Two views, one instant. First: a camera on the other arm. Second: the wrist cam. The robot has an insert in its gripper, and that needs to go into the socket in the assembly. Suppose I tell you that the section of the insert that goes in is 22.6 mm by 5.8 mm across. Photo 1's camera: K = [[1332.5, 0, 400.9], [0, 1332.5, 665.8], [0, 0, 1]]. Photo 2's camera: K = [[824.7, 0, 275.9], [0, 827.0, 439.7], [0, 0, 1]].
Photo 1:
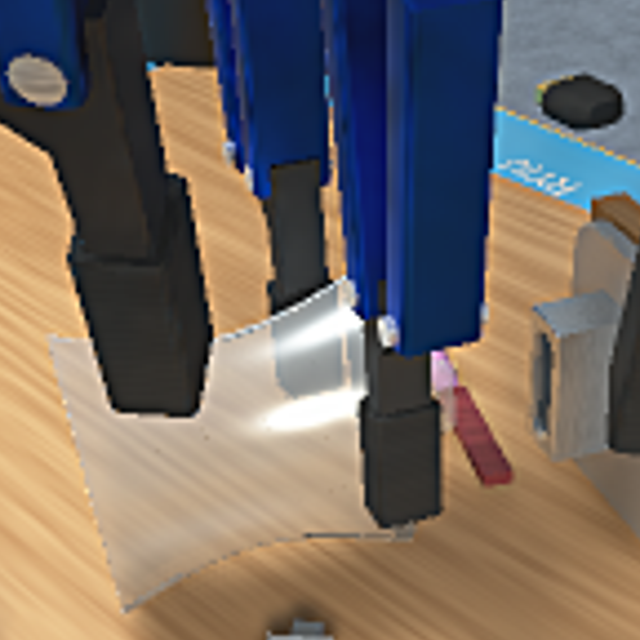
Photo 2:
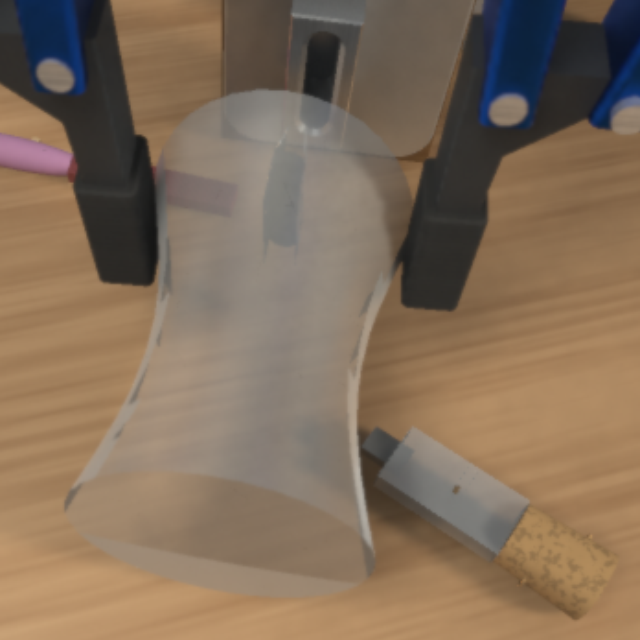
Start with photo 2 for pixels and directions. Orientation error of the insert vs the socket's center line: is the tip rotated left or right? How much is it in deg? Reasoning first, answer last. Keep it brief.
Tip at (295, 154)
50 mm back along its center line: (249, 396)
If it were straight, that would be at (265, 394)
The difference has a component of 16.2 px left
At about 6.34 px/mm, that's 16.2 / 6.34 = 2.6 mm
Its back end leans asin(2.6 / 50) = 3° that way, so its tip points right
Final answer: Right, 3°
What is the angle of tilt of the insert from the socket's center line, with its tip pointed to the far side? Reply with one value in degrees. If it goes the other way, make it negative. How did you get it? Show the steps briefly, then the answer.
Tip at (295, 154)
50 mm back along its center line: (249, 396)
If it were straight, that would be at (265, 394)
The difference has a component of 5.0 px to the far side
At about 3.01 px/mm, that's 5.0 / 3.01 = 1.7 mm
Its back end leans asin(1.7 / 50) = 2° that way, so its tip points to the near side
Final answer: -2
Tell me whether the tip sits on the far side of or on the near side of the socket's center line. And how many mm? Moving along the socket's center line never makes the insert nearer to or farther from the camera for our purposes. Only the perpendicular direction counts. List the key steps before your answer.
Photo 2: tip at (295, 154), socket at (318, 87)
Photo 1: tip at (451, 394), socket at (541, 386)
Let g be the gap along the axis, d the offset away from photo 2's camera, and s the offset to the right in photo 2
s ≈ -2.9 mm
In photo 2 it looks 11.5 mm out along the axis: 0.66 g + 0.75 d + 0.01 s = 11.5
In photo 1 it looks -2.7 mm across the axis (down is positive): 0.82 d + 0.57 s = -2.7
Solving: g = 18.9 mm, d = -1.3 mm
Final answer: Near side, 1.3 mm
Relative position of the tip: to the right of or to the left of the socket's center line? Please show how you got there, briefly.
Tip at (295, 154), socket at (318, 87)
Gap along the axis ≈ 18.9 mm
Pushed straight in, it lands at (304, 80)
Its miss has a component of 15.0 px left
Scale that way ≈ 5.17 px/mm
Offset = 15.0 / 5.17 = 2.9 mm
Final answer: Left
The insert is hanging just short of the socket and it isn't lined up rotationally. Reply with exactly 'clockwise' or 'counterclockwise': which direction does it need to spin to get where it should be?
clockwise
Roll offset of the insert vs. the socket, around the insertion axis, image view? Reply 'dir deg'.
ccw 3
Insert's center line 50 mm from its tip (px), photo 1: (211, 451)
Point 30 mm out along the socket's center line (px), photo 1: (406, 419)
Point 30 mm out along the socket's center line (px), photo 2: (304, 208)
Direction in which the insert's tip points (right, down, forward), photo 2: [0.16, -0.90, 0.40]
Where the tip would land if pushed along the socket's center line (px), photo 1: (536, 374)
